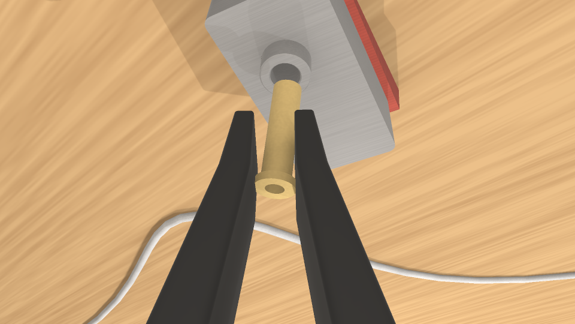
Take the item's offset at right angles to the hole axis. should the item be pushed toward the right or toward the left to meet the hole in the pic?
toward the left
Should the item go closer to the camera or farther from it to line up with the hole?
Farther
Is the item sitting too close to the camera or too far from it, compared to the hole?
Too close
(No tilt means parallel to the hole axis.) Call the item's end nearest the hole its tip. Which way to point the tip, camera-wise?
Away from the camera.
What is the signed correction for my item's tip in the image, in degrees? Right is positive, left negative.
-3°
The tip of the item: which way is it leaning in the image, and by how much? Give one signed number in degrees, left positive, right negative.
-3°
